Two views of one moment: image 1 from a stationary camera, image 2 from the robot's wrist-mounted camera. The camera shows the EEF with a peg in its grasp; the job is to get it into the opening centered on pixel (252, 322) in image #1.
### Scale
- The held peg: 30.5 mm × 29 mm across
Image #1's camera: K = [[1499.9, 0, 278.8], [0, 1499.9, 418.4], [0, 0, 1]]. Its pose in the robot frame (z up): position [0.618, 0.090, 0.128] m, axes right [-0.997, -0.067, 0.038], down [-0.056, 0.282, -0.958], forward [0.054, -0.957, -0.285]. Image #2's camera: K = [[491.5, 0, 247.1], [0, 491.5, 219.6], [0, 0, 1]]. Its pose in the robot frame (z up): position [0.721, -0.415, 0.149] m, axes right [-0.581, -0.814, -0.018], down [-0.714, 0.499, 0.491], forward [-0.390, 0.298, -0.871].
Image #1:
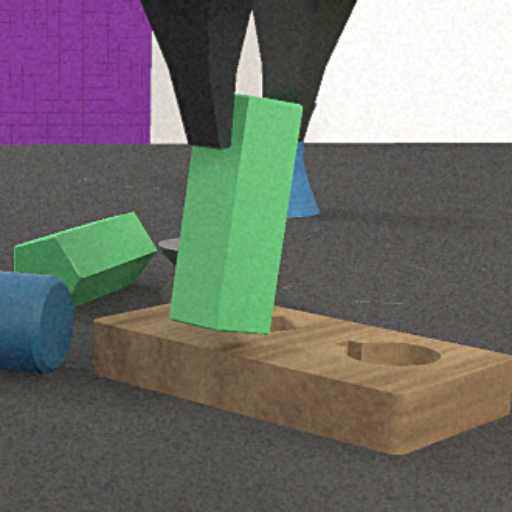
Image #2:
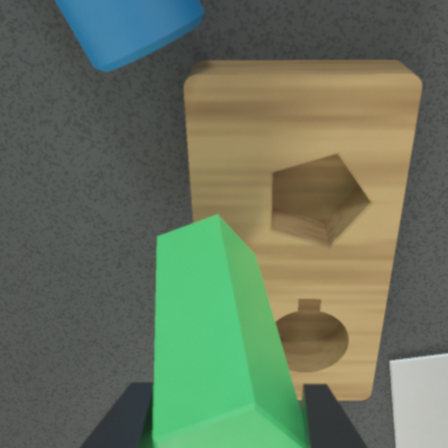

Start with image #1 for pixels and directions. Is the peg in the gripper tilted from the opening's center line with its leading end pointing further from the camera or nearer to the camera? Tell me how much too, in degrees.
nearer, 7°

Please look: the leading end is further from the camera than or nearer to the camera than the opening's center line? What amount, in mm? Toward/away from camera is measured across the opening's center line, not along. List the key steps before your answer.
Image #1: leading end at (220, 326), opening at (252, 322)
Image #2: leading end at (203, 258), opening at (316, 203)
Let g be the gap along the axis, d the offset away from image #1's camera, and s the offset to the right in image #1
s ≈ -10.2 mm
In image #1 it looks -1.4 mm out along the axis: 0.97 g + 0.22 d = -1.4
In image #2 it looks -37.0 mm across the axis (right is positive): 0.9 d + 0.43 s = -37.0
Solving: g = 6.8 mm, d = -36.2 mm
So: nearer, 36.2 mm

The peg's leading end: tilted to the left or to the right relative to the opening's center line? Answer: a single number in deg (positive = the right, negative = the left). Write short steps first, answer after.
Leading end at (220, 326)
50 mm back along its center line: (243, 161)
If it were straight, that would be at (224, 160)
The difference has a component of 18.9 px to the right
At about 3.38 px/mm, that's 18.9 / 3.38 = 5.6 mm
Its rear end leans asin(5.6 / 50) = 6° that way, so its leading end points to the left
So: -6
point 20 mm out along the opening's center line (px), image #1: (254, 262)
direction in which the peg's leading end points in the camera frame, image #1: [-0.15, 0.98, 0.16]
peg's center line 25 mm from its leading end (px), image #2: (209, 311)
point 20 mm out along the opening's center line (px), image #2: (324, 237)
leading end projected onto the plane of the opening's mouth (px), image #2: (205, 246)
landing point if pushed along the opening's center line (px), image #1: (219, 348)
